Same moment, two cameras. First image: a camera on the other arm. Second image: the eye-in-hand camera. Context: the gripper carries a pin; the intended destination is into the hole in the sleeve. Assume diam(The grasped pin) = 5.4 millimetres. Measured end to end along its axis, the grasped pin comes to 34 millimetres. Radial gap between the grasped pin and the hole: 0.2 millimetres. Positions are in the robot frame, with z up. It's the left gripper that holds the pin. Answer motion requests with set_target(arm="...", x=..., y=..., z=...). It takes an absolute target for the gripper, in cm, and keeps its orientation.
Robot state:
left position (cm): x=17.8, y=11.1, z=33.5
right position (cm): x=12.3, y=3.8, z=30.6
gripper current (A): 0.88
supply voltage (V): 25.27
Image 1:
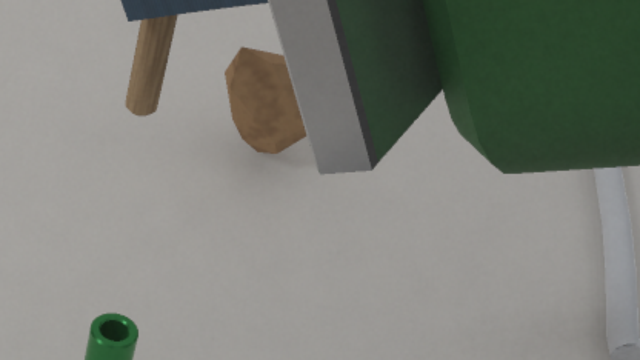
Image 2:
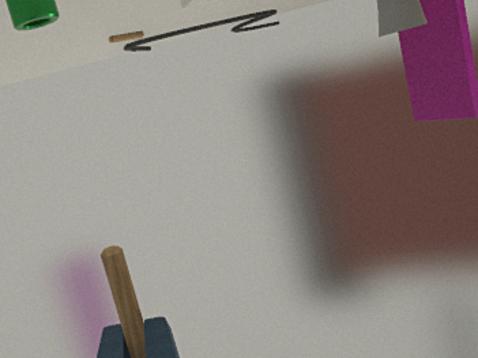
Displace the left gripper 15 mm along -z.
set_target(arm="left", x=17.8, y=11.1, z=32.0)
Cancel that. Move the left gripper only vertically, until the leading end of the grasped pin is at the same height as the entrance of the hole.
set_target(arm="left", x=17.8, y=11.1, z=28.3)
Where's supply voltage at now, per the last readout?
25.27 V
